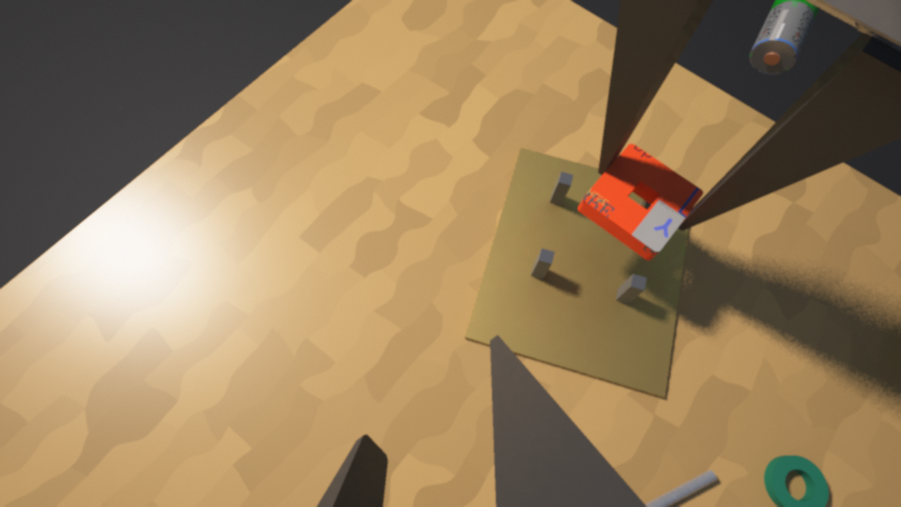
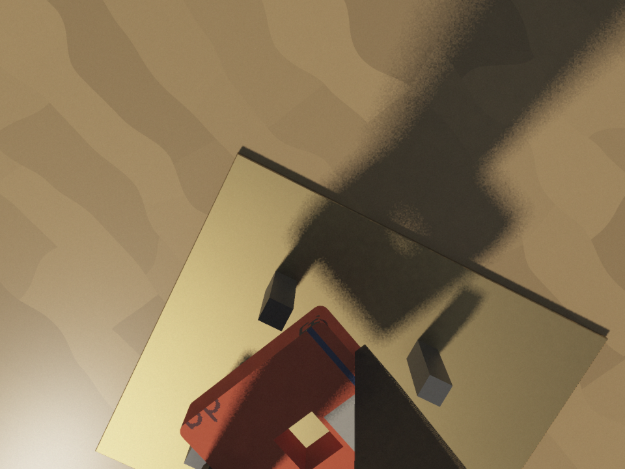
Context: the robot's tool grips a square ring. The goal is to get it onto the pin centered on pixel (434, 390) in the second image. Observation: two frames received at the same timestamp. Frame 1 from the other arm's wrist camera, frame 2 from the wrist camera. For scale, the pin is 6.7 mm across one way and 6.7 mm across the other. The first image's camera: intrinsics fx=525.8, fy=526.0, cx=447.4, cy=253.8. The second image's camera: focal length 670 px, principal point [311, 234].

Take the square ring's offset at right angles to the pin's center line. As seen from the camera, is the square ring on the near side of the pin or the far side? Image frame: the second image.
near
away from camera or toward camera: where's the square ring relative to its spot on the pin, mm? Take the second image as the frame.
toward camera, 7 mm
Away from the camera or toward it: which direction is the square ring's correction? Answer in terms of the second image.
Away from the camera.
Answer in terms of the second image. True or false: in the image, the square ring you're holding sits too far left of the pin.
True
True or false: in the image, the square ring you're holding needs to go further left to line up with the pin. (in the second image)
False
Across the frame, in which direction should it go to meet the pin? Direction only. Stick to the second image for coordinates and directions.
right
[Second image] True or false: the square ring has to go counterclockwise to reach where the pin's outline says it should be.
True.
